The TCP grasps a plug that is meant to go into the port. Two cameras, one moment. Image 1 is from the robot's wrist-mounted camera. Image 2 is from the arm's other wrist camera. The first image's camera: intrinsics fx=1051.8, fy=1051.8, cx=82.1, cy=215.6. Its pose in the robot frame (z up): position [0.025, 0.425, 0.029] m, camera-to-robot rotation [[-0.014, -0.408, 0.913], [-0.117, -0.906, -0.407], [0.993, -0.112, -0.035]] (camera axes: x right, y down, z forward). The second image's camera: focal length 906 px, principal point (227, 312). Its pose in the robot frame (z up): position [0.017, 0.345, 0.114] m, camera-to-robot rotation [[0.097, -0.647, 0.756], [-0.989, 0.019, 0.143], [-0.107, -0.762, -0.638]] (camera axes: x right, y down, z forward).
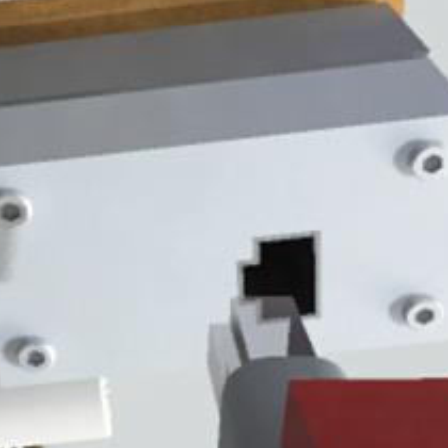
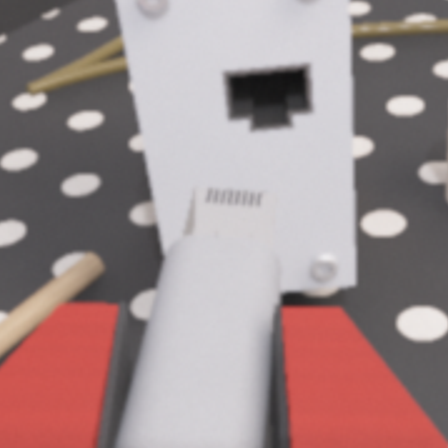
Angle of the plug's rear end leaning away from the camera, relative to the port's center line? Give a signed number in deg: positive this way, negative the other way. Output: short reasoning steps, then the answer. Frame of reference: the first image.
If it were straight, the plug would be seen about 38° from end-on
It's seen about 32° from end-on
Its rear end leans 38 - 32 = 6° closer to the camera, so its tip points farther from the camera
=> -6
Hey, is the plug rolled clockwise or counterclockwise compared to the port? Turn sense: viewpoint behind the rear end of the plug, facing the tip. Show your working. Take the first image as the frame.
Across its tip, its midline runs from (217, 341) to (297, 341)
Matched to the port, that would run from (217, 345) to (297, 337)
So it's rolled about 7° clockwise
=> Clockwise
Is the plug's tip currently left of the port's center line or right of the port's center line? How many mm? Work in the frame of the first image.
5.7 mm left
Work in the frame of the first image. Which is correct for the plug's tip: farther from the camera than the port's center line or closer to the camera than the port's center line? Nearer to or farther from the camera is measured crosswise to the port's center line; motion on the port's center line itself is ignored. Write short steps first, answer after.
The first image: tip at (257, 341), port at (287, 278)
The second image: tip at (235, 208), port at (268, 92)
Let g be the gap along the axis, d the offset away from the first image's camera, and s the offset to the right in the first image
s ≈ -5.7 mm
In the first image it looks 5.5 mm out along the axis: 0.57 g + 0.82 d + 0.03 s = 5.5
In the second image it looks -5.8 mm across the axis (right is positive): 0.97 d - 0.25 s = -5.8
Solving: g = 20.7 mm, d = -7.4 mm
=> Closer
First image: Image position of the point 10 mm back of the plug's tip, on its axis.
(273, 391)
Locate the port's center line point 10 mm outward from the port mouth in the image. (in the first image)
(303, 323)
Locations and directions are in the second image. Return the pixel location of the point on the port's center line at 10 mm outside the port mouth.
(270, 123)
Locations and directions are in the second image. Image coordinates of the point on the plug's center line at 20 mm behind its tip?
(219, 296)
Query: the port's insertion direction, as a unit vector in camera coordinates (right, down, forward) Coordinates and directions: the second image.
[0.01, -0.64, 0.77]
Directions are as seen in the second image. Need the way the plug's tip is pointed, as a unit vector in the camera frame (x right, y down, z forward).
[0.11, -0.65, 0.75]
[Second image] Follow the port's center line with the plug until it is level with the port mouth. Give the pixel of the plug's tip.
(235, 137)
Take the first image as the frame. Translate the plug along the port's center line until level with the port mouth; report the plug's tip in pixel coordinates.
(230, 245)
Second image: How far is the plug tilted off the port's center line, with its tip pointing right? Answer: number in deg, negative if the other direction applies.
6
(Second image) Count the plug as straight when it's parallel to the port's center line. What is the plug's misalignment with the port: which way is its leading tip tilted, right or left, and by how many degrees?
Right, 6 degrees
